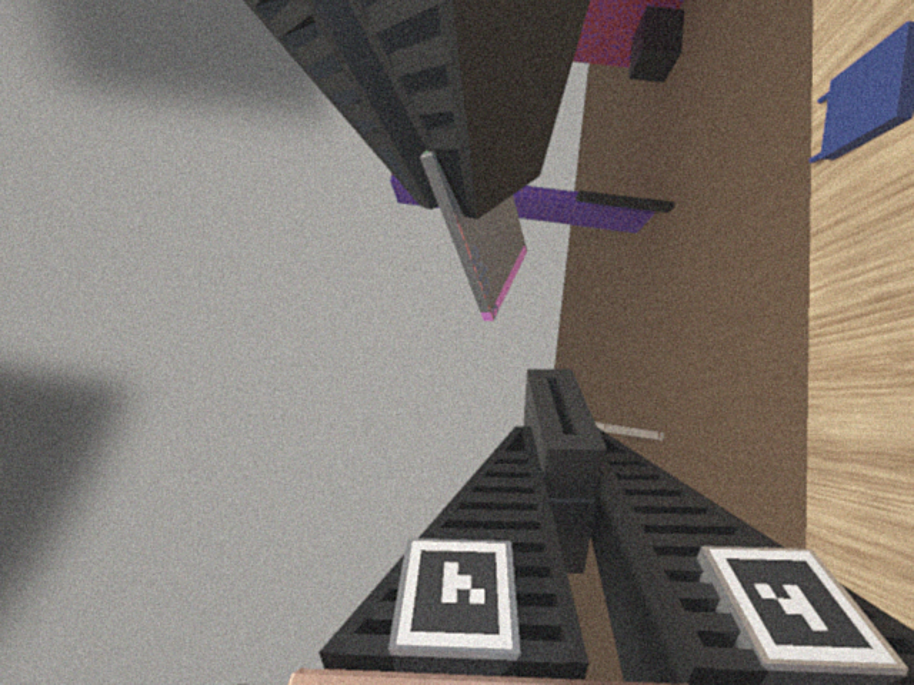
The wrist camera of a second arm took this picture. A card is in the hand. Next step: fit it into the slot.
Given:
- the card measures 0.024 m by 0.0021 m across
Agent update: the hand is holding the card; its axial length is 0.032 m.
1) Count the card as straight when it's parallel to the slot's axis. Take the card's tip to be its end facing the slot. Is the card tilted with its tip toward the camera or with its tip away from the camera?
It's tilted 18° with its tip away from the camera.
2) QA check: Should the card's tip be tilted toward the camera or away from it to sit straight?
The tip should be tilted 18° toward the camera.
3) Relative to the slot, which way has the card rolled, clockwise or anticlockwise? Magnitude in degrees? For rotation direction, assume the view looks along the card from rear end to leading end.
Clockwise, 24°
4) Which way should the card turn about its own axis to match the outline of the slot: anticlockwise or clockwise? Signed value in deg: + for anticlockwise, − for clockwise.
24
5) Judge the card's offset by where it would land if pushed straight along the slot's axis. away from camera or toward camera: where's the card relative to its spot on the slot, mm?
toward camera, 5 mm
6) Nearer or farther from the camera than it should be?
nearer
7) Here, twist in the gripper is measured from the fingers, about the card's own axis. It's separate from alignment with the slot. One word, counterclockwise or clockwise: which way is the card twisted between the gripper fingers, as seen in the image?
counterclockwise
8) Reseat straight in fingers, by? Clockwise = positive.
+29°
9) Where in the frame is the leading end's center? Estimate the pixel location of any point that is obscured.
(507, 284)
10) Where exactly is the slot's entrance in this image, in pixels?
(560, 403)
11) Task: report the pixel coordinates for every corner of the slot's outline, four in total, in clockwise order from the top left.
(546, 377), (557, 377), (578, 434), (563, 434)
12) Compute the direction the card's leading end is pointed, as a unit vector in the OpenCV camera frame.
[0.33, 0.72, 0.61]
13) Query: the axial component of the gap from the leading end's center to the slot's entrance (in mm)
31 mm
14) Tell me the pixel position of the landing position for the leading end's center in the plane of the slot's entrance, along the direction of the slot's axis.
(503, 409)
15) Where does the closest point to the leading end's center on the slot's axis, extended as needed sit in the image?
(573, 279)
